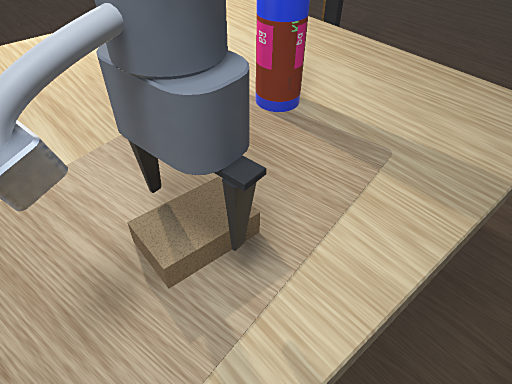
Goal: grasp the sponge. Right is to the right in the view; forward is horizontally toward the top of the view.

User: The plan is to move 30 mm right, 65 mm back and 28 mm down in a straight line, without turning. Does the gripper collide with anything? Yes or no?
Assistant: Yes
